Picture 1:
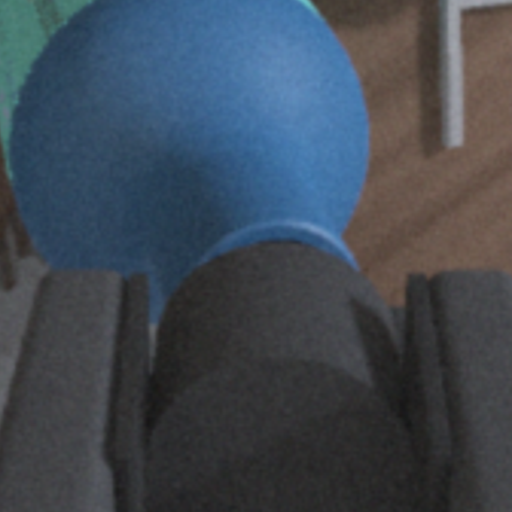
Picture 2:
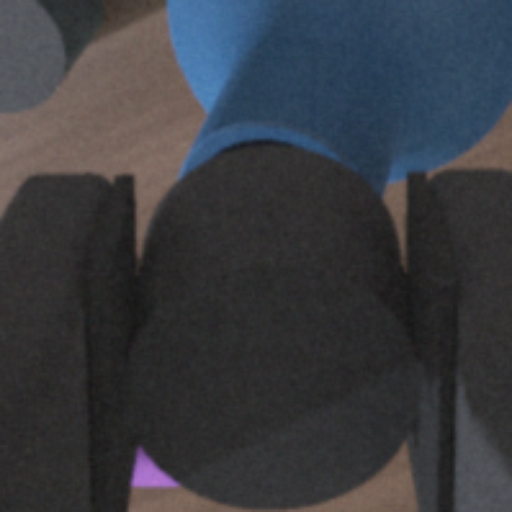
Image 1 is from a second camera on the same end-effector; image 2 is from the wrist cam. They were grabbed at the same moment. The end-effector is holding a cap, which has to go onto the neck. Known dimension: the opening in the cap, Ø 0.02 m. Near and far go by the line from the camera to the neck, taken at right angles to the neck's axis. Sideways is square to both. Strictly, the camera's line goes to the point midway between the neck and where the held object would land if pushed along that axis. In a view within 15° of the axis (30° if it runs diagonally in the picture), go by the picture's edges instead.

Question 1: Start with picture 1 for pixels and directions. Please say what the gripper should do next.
Tilt the cap's rear end 13 deg right, pivoting on its leading end. Shift the cap 1 mm right and 1 mm away from the camera. Then slide it straight on.
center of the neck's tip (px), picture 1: x=272, y=313
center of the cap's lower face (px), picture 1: x=275, y=349
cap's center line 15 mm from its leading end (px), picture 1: x=278, y=455
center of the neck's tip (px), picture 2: x=273, y=210
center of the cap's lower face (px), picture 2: x=271, y=257
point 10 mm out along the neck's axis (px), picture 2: x=247, y=278
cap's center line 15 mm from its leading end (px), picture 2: x=272, y=367
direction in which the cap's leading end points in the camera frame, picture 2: [-0.02, -0.33, 0.94]
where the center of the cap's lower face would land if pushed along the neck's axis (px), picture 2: x=287, y=213
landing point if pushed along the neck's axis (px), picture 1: x=258, y=314
